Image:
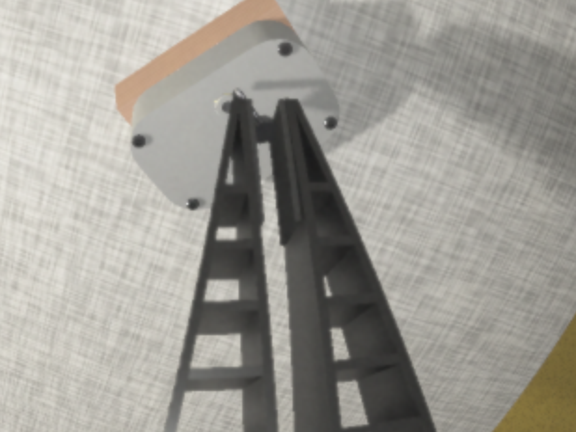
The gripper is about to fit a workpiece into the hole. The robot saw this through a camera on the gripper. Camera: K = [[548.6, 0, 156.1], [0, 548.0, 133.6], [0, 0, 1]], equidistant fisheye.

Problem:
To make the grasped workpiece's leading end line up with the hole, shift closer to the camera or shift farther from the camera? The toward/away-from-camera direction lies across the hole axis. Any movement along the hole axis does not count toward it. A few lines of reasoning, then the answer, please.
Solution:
Tip at [236, 92], hole at [228, 107]
Gap along the axis ≈ 1.8 mm
Pushed straight in, it lands at [235, 89]
Its miss has a component of 14.6 px closer to the camera
Scale that way ≈ 3.13 px/mm
Offset = 14.6 / 3.13 = 4.7 mm
So: farther
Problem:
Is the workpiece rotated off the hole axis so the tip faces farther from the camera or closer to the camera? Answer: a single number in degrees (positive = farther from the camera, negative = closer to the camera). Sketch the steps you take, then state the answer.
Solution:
Tip at [236, 92]
10 mm back along its center line: [250, 112]
If it were straight, that would be at [241, 108]
The difference has a component of 7.0 px farther from the camera
At about 3.32 px/mm, that's 7.0 / 3.32 = 2.1 mm
Its rear end leans asin(2.1 / 10) = 12° that way, so its tip points closer to the camera
So: -12
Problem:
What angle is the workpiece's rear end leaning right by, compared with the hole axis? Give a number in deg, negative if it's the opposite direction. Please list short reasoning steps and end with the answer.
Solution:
Tip at [236, 92]
10 mm back along its center line: [250, 112]
If it were straight, that would be at [241, 108]
The difference has a component of 7.9 px right
At about 3.76 px/mm, that's 7.9 / 3.76 = 2.1 mm
Its rear end leans asin(2.1 / 10) = 12° that way, so its tip points left
So: 12
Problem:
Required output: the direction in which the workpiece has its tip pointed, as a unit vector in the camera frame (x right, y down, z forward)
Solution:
[-0.26, -0.59, 0.76]
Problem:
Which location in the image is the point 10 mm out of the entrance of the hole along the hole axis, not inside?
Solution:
[232, 123]
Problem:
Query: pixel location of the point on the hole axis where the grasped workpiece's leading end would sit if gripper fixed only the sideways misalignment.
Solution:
[229, 109]
